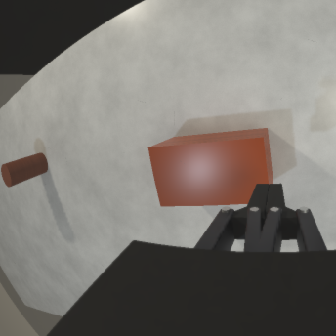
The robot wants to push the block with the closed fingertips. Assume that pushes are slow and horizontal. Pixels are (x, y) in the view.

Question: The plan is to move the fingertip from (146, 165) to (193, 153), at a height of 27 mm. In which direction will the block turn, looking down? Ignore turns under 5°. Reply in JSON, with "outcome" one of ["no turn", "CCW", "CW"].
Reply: {"outcome": "CW"}
